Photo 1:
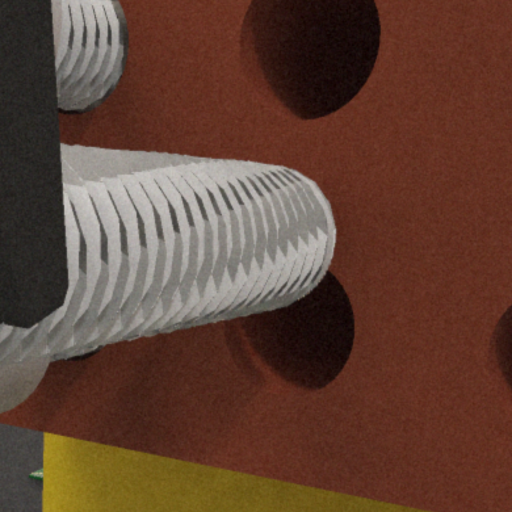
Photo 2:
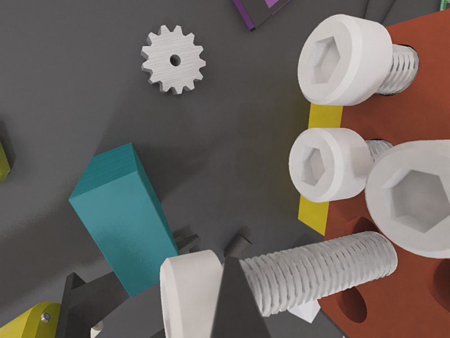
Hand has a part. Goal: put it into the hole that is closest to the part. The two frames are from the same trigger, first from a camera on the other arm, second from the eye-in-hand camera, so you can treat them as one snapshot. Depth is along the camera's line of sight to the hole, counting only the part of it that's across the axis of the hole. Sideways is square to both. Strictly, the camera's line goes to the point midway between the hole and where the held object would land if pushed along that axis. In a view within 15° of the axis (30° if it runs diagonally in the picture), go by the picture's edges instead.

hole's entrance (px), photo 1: (286, 326)
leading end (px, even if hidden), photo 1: (271, 236)
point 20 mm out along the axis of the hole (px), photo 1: (225, 342)
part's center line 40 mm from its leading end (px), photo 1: (110, 247)
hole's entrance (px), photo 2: (361, 236)
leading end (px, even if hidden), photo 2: (376, 252)
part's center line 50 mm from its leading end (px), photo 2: (285, 277)
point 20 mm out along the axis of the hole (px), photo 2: (332, 243)
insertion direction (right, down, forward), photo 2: [0.93, -0.06, 0.37]
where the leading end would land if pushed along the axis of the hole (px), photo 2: (386, 249)
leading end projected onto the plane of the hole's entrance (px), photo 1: (291, 235)
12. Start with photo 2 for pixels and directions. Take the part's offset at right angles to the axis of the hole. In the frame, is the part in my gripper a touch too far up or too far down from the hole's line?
down
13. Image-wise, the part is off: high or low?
Low
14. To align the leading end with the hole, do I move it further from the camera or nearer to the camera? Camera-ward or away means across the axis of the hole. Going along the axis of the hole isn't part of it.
further
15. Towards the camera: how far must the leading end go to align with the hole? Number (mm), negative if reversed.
-10.2
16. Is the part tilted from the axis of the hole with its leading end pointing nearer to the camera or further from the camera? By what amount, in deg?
0°
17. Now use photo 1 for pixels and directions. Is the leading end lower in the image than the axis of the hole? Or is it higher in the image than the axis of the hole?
higher
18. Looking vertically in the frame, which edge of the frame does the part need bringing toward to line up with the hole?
The bottom edge
